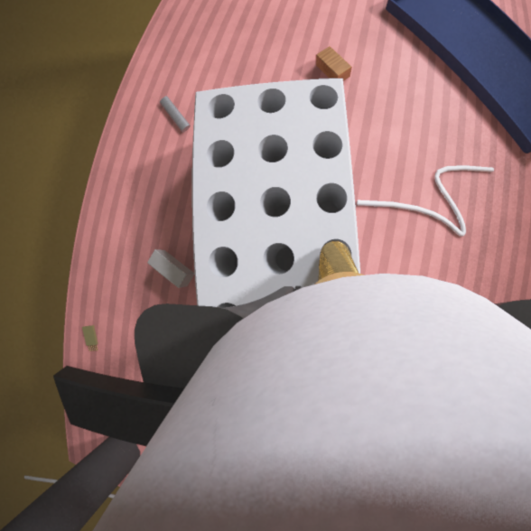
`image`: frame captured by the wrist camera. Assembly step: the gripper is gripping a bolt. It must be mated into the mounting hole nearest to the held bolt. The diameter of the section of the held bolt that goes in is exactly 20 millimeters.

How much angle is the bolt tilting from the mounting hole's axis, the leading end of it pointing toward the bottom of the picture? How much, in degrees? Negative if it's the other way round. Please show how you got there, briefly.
Leading end at (334, 255)
50 mm back along its center line: (338, 274)
If it were straight, that would be at (341, 254)
The difference has a component of 20.5 px toward the bottom of the picture
At about 1.99 px/mm, that's 20.5 / 1.99 = 10.3 mm
Its tail end leans asin(10.3 / 50) = 12° that way, so its leading end points toward the top of the picture
Answer: -12
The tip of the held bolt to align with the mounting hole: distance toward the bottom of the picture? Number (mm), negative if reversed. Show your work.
Leading end at (334, 255), mounting hole at (336, 254)
Gap along the axis ≈ 5.3 mm
Pushed straight in, it lands at (334, 255)
Its miss has a component of 1.3 px toward the bottom of the picture
Scale that way ≈ 1.5 px/mm
Offset = 1.3 / 1.5 = 0.9 mm
Answer: -0.9
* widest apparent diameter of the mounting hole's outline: 32 px
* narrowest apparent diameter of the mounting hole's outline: 31 px
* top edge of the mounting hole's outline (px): (336, 238)
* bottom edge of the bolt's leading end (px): (334, 269)
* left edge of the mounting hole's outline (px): (320, 254)
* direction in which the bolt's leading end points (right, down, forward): [0.00, -0.13, 0.99]
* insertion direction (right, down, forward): [-0.03, 0.08, 1.00]
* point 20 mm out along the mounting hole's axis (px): (338, 254)
